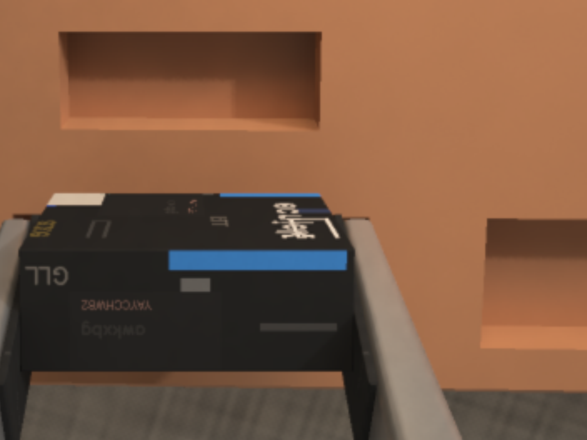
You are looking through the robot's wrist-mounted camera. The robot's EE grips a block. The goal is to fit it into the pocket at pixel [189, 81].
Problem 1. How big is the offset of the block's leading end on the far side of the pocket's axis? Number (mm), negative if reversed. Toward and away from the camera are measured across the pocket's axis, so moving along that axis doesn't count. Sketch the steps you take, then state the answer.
Leading end at (186, 242), pocket at (189, 81)
Gap along the axis ≈ 9.1 mm
Pushed straight in, it lands at (188, 226)
Its miss has a component of 144.0 px farther from the camera
Scale that way ≈ 4.75 px/mm
Offset = 144.0 / 4.75 = 30.3 mm
Final answer: 30.3

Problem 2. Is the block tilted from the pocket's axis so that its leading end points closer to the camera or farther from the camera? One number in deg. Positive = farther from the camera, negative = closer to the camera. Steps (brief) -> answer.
If it were straight, the block would be seen about 21° from end-on
It's seen about 16° from end-on
Its back end leans 21 - 16 = 5° closer to the camera, so its leading end points farther from the camera
Final answer: 5

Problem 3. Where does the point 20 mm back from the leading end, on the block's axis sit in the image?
(186, 273)

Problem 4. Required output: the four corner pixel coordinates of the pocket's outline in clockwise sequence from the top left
(58, 31), (321, 31), (319, 130), (60, 129)

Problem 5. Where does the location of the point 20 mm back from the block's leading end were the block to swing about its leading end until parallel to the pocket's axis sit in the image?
(182, 283)
